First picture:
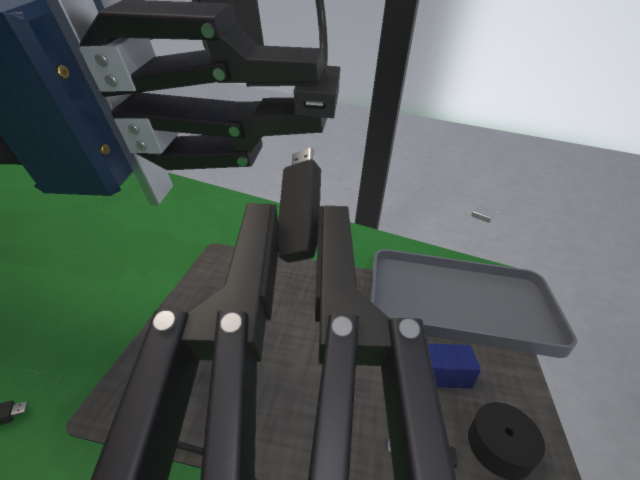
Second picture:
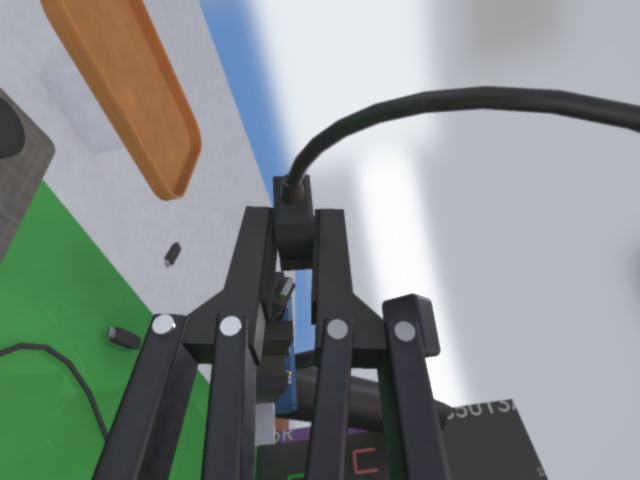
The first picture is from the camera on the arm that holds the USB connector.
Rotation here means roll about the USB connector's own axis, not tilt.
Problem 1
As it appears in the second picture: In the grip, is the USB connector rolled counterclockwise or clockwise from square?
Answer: clockwise
